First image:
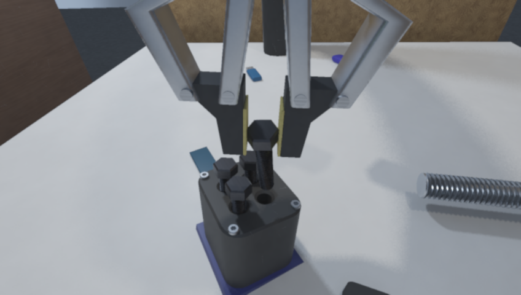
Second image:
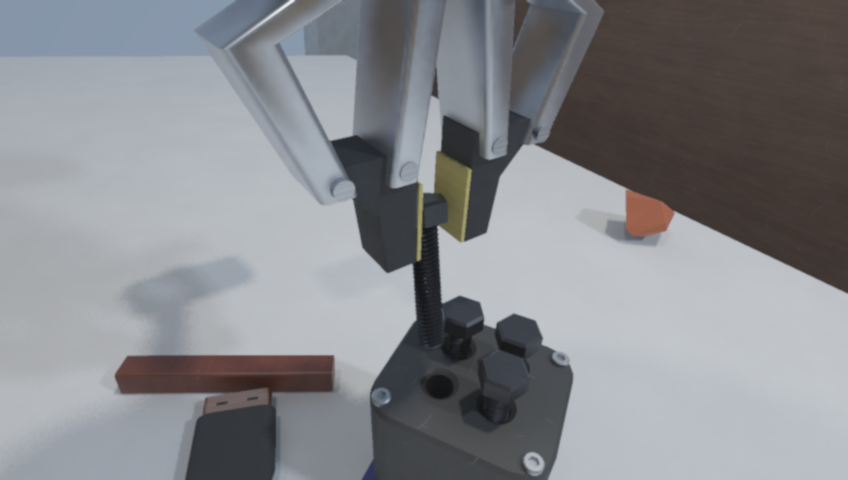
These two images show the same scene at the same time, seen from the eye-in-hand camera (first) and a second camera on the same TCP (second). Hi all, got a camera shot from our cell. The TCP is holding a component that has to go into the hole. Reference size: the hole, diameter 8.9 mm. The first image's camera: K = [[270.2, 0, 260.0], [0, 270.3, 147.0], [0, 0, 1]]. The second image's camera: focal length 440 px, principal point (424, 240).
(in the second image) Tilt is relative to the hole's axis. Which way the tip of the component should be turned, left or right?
It should be turned to the left.

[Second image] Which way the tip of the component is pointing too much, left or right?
It points too much to the right.

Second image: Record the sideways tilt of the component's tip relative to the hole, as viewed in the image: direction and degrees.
Right, 7°

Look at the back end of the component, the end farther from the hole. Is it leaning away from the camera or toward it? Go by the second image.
Away

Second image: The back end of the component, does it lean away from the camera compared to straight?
Yes

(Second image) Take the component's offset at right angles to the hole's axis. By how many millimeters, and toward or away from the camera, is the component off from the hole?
3.3 mm away from the camera.

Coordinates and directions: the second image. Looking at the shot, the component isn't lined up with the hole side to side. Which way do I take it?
Right

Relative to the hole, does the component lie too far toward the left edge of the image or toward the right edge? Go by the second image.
It lies too far toward the left edge.

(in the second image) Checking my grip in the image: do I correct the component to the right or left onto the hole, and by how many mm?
Right, 3.6 mm
